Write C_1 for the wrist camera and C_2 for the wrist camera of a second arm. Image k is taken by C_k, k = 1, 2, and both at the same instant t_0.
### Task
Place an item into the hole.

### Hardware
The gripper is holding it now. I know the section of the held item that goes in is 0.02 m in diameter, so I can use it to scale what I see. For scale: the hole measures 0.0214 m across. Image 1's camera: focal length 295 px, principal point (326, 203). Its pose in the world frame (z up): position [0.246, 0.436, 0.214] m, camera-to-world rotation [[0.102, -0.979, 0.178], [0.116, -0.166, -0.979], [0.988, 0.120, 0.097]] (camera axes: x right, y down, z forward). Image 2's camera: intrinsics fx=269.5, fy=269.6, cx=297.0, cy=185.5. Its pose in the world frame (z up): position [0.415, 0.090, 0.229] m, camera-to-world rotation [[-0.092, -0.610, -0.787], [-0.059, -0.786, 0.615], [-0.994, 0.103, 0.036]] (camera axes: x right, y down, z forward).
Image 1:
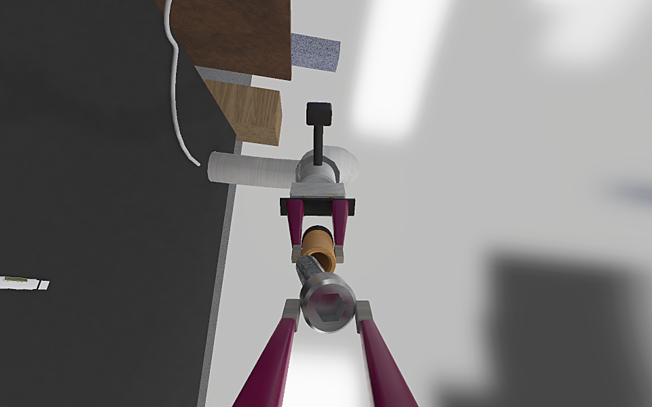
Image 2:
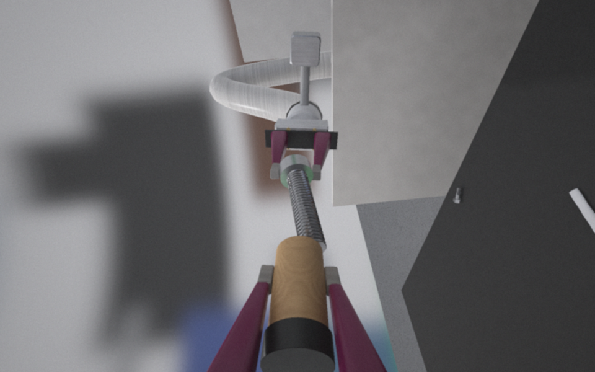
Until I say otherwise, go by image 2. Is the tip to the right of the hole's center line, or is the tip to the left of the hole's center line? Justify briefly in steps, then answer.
Tip at (313, 249), hole at (299, 252)
Gap along the axis ≈ 3.2 mm
Pushed straight in, it lands at (313, 252)
Its miss has a component of 14.3 px to the right
Scale that way ≈ 1.44 px/mm
Offset = 14.3 / 1.44 = 9.9 mm
Answer: right
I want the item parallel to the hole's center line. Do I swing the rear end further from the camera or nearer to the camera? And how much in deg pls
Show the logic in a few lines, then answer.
Tip at (313, 249)
50 mm back along its center line: (302, 200)
If it were straight, that would be at (311, 206)
The difference has a component of 7.2 px nearer to the camera
At about 0.95 px/mm, that's 7.2 / 0.95 = 7.6 mm
Its rear end leans asin(7.6 / 50) = 9° that way, so its tip points further from the camera
Answer: 9° further
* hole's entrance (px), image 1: (317, 264)
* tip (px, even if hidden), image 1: (306, 265)
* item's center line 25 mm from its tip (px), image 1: (310, 272)
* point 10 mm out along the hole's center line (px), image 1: (317, 268)
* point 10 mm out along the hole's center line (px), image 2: (299, 242)
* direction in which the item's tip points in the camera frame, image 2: [0.15, 0.65, -0.75]
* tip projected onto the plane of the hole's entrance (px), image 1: (306, 264)
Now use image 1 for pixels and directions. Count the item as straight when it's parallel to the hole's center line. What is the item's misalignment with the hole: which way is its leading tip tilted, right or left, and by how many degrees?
Left, 9 degrees
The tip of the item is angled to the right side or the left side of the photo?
It is angled to the left side.
